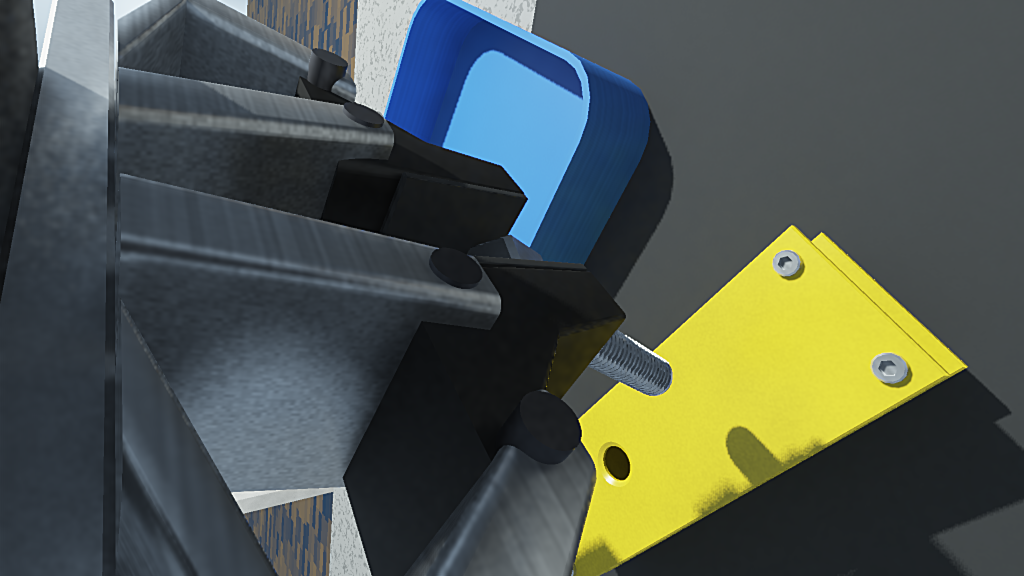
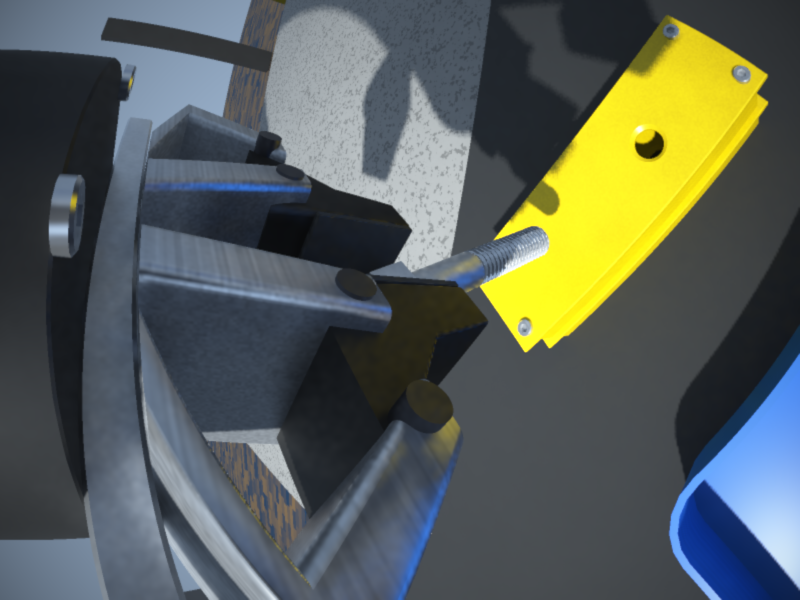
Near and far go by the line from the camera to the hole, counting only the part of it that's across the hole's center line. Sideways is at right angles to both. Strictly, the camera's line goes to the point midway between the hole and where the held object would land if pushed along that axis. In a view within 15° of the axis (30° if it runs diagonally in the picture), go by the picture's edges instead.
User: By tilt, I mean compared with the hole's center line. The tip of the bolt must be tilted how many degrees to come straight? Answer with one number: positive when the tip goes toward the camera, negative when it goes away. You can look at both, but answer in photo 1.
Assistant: +13.6°
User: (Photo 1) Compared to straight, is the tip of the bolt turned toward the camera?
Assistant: No
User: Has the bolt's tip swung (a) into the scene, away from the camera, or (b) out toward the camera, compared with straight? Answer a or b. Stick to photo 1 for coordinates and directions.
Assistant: a
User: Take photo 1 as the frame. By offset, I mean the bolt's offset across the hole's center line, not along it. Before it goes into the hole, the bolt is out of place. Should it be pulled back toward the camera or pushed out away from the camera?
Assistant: Pushed out
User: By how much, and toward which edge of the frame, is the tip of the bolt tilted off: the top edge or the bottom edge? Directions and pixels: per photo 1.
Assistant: 16.9° toward the bottom edge
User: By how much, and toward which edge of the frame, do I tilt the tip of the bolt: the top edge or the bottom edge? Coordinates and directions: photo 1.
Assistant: 16.9° toward the top edge
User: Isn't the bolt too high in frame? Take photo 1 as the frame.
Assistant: Yes
